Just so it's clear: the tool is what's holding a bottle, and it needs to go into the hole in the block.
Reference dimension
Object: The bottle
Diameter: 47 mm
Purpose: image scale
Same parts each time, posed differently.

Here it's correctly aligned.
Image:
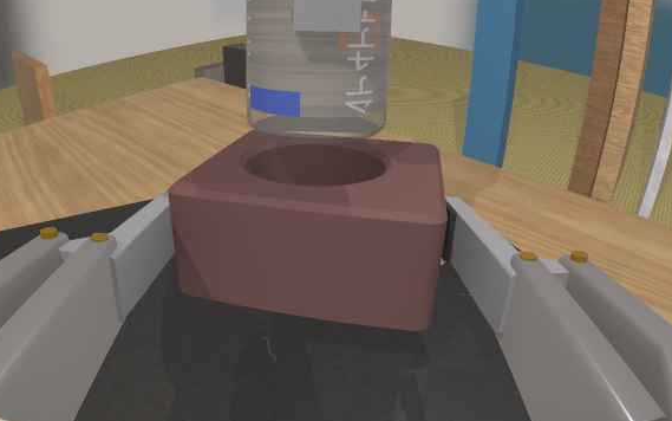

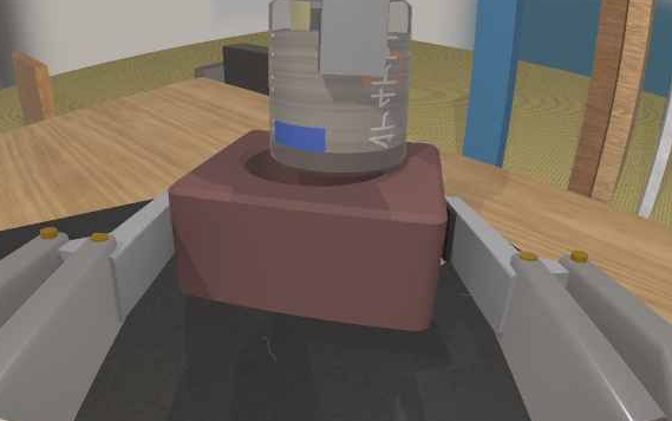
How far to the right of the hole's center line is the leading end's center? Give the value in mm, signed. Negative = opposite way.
7.6

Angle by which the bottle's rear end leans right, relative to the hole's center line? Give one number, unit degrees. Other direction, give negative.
-1

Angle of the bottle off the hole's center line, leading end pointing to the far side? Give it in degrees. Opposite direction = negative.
-1
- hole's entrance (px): (315, 158)
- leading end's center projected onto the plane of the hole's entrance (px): (337, 158)

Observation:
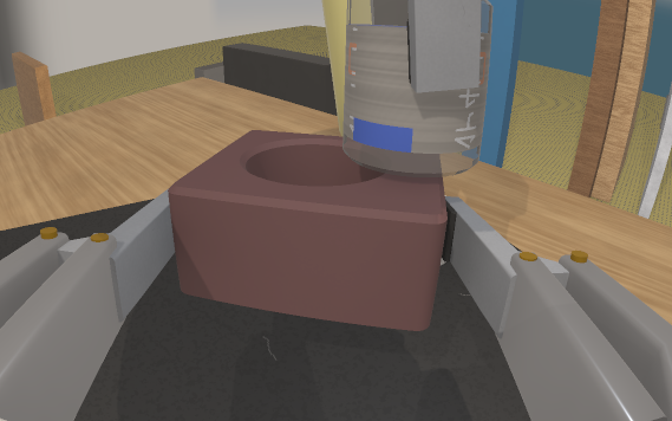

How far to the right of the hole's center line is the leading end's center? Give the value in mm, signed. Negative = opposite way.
32.7

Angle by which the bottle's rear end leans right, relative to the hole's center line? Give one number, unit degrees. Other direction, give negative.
0

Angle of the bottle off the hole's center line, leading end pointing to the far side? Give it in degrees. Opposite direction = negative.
0
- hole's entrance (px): (315, 158)
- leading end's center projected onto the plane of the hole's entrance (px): (410, 164)

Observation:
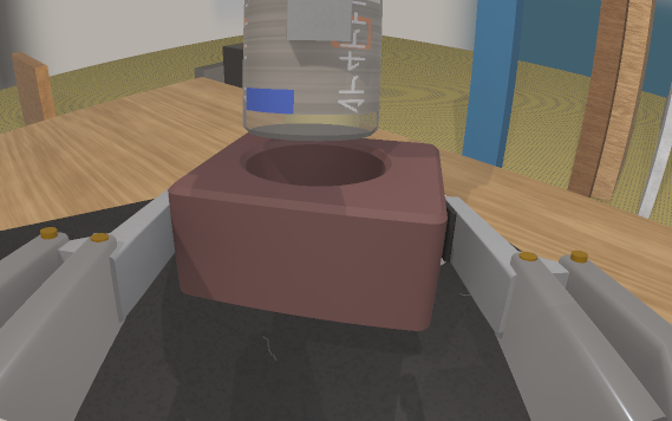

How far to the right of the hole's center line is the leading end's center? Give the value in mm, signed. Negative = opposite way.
-2.0

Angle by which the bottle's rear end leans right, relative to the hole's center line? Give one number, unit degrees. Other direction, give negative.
0

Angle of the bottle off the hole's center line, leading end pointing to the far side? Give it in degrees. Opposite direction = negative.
-6
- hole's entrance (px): (315, 158)
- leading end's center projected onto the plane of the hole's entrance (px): (310, 156)

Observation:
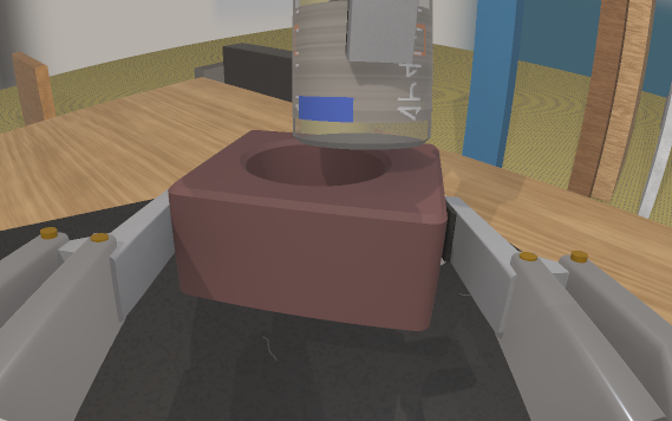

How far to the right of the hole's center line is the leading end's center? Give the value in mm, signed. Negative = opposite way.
15.6

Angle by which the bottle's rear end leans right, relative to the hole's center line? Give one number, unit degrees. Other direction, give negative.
-2

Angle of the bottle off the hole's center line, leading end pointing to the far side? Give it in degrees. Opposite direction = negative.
-8
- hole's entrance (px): (315, 158)
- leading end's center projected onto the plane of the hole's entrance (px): (360, 160)

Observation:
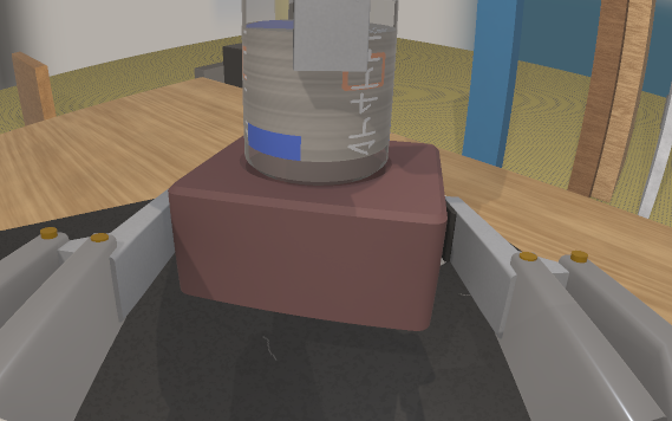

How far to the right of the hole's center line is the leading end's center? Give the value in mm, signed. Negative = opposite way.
0.2

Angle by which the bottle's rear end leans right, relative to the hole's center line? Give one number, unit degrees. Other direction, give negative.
0

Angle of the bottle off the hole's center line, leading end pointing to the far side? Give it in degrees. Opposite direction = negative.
4
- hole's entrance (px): (315, 158)
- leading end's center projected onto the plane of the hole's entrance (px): (316, 165)

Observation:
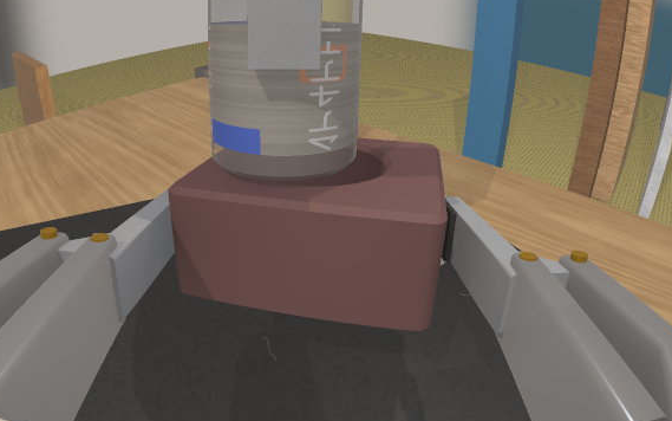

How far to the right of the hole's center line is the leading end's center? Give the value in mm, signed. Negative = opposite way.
-10.7

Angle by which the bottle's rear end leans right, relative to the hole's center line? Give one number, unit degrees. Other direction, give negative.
0

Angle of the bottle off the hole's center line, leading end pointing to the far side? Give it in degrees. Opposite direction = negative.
1
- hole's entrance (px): (315, 158)
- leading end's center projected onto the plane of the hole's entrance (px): (284, 165)

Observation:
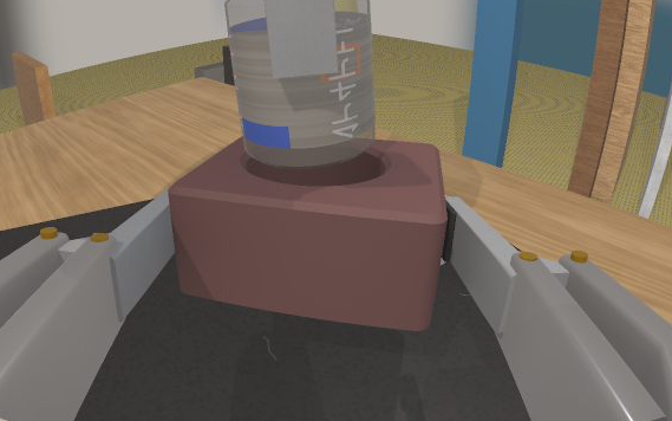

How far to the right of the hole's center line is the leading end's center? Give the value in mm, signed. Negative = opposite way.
-2.2

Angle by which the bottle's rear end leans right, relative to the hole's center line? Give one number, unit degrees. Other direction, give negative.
-6

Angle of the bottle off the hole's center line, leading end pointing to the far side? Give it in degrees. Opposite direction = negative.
8
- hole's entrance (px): (315, 158)
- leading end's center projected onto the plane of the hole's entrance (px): (309, 153)
